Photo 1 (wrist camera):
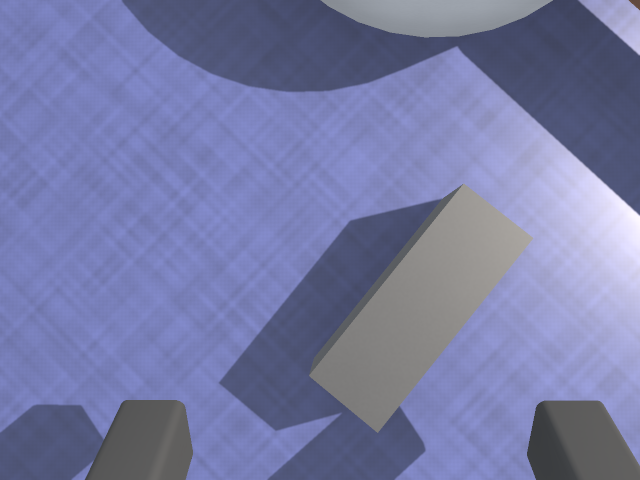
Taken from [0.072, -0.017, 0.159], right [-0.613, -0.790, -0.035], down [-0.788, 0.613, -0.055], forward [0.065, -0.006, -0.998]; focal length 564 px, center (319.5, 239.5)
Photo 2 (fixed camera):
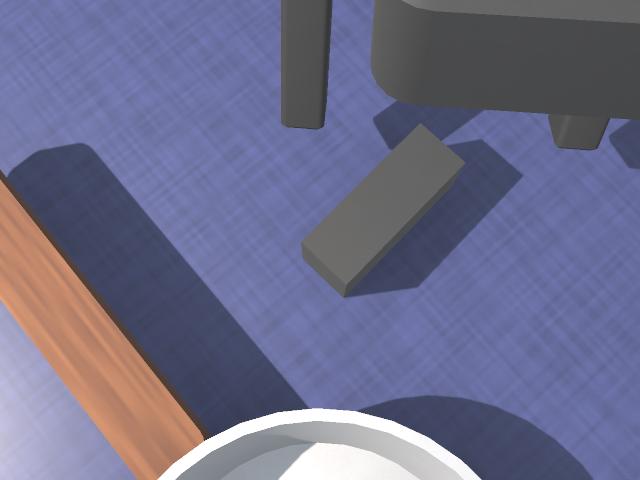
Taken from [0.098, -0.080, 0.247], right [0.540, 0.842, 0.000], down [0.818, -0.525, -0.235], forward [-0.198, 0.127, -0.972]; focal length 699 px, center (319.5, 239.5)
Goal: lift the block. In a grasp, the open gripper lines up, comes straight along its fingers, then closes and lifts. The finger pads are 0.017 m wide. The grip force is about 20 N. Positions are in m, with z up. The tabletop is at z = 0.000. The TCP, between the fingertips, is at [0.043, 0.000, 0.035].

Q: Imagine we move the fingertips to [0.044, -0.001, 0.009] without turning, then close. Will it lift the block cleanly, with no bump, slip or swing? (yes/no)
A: no
